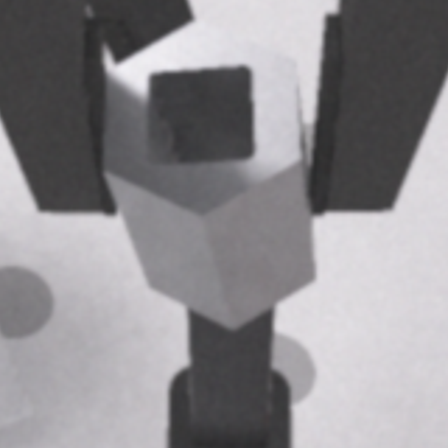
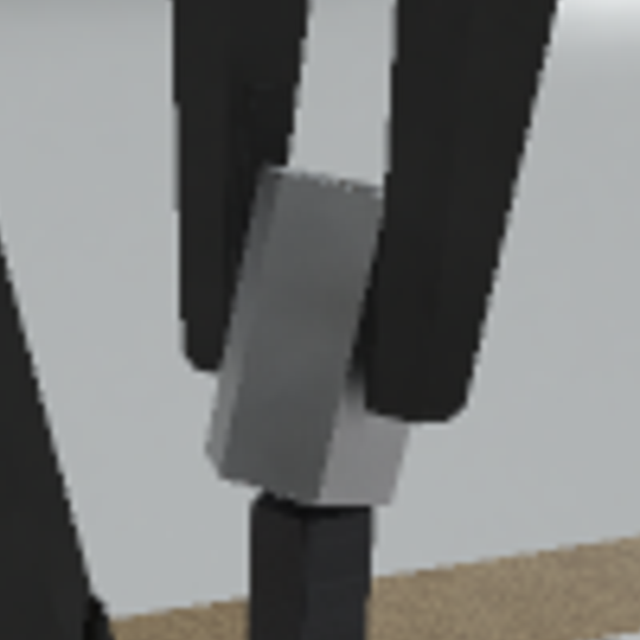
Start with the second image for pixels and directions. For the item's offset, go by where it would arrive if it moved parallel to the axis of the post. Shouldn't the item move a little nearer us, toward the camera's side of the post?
No

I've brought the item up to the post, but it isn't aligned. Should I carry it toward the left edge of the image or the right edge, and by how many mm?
The right edge, 2 mm

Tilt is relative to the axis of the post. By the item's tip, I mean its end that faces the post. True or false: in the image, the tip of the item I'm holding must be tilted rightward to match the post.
True

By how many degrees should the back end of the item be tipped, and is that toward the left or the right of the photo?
10°, toward the left.

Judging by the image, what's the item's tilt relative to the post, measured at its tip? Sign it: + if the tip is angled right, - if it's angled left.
-10°
